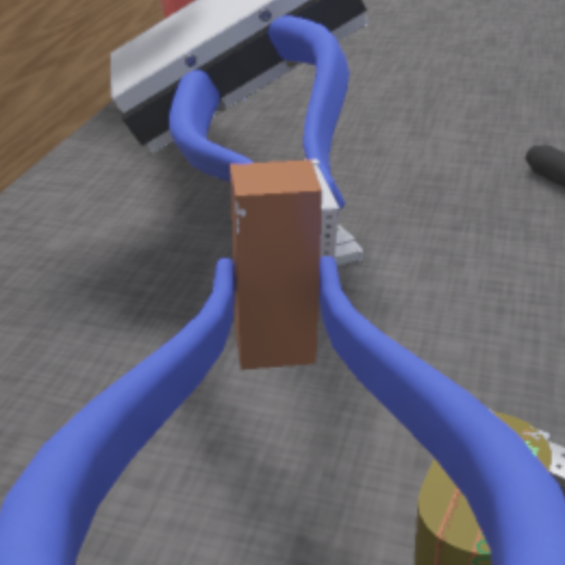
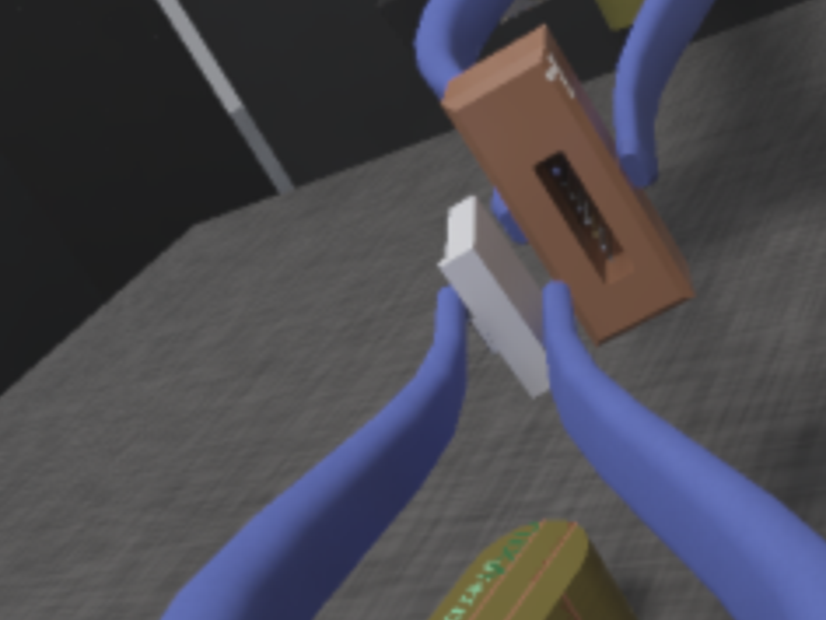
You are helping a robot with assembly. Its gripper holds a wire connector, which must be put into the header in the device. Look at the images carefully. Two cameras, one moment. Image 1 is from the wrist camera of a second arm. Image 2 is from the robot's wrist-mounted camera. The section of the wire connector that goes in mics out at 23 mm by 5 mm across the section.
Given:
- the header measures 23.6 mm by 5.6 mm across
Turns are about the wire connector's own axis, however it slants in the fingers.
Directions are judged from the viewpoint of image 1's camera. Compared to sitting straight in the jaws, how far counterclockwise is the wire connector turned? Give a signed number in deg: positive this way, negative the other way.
-30

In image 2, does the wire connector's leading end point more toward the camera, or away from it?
Away
